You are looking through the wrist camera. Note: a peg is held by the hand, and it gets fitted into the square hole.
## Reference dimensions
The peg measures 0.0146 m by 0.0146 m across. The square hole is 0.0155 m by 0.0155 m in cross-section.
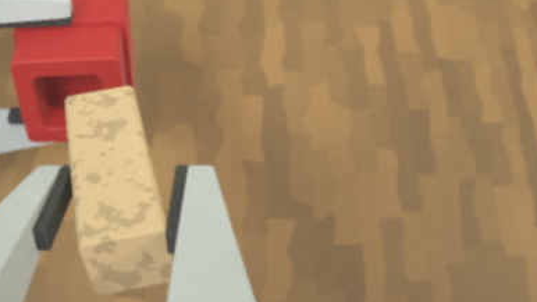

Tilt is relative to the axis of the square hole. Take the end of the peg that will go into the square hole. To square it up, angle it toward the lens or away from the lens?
Toward the lens
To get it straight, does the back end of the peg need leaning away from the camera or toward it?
Away from the camera
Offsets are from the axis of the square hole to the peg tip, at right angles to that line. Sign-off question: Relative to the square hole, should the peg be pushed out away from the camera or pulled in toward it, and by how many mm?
Out away from the camera, 6.2 mm
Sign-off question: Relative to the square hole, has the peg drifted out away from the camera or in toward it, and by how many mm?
In toward the camera, 6.2 mm
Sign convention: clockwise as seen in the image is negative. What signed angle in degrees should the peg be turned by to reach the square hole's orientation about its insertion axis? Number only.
-3
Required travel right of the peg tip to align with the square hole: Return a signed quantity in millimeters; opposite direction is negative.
-7.7
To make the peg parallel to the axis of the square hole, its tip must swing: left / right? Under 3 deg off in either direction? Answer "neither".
right
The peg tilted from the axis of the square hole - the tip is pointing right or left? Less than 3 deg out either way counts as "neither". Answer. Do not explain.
left
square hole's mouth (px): (70, 103)
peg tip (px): (104, 117)
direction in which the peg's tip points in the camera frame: [-0.26, -0.47, 0.84]
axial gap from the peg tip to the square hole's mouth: 10.7 mm
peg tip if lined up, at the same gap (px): (66, 135)
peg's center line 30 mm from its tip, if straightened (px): (98, 229)
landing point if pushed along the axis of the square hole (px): (105, 86)
